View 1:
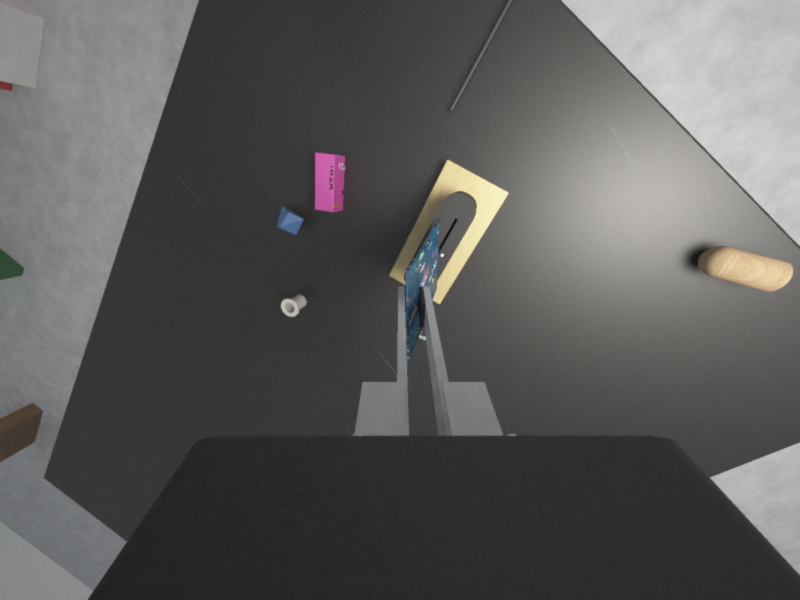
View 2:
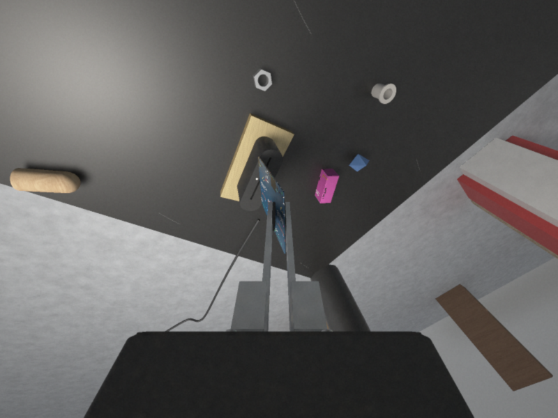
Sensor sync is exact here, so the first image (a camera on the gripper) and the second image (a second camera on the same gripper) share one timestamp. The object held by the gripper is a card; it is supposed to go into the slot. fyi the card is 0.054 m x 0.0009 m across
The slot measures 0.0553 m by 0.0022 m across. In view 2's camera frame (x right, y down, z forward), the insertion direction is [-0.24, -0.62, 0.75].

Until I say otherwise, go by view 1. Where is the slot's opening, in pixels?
(437, 252)

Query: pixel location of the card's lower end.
(437, 255)

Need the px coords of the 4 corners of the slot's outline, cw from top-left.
(455, 218), (458, 219), (421, 283), (419, 282)

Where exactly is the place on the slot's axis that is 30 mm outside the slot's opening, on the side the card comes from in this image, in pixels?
(431, 262)

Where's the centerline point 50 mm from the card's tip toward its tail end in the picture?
(422, 288)

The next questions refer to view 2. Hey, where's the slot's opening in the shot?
(260, 179)

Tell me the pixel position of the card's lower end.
(260, 181)

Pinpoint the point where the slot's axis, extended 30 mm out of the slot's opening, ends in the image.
(265, 195)

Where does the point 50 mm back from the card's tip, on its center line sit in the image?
(272, 203)

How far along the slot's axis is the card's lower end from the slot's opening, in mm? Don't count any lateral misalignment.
5.8 mm

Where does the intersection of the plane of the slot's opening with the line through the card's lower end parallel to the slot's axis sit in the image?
(259, 179)

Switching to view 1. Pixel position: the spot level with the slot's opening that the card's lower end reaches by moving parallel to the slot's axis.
(438, 254)

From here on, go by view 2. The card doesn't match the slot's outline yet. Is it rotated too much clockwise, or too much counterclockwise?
It's rotated too much counterclockwise.

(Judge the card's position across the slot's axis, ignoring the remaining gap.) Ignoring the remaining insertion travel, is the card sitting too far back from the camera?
No.

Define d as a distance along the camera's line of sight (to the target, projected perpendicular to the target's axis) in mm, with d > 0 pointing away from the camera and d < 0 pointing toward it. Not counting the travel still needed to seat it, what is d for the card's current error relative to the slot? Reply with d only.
-1.2

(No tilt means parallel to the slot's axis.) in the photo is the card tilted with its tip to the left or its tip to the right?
left

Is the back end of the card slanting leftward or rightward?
It slants rightward.

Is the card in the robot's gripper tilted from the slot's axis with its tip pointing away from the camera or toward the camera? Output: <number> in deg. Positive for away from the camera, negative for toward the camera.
9
